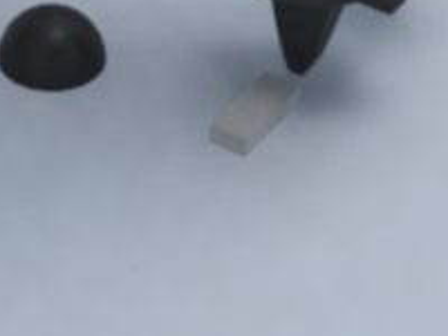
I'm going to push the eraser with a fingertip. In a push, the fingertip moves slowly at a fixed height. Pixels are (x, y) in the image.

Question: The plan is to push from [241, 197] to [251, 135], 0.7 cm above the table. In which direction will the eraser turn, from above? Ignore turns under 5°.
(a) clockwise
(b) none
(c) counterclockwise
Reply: b
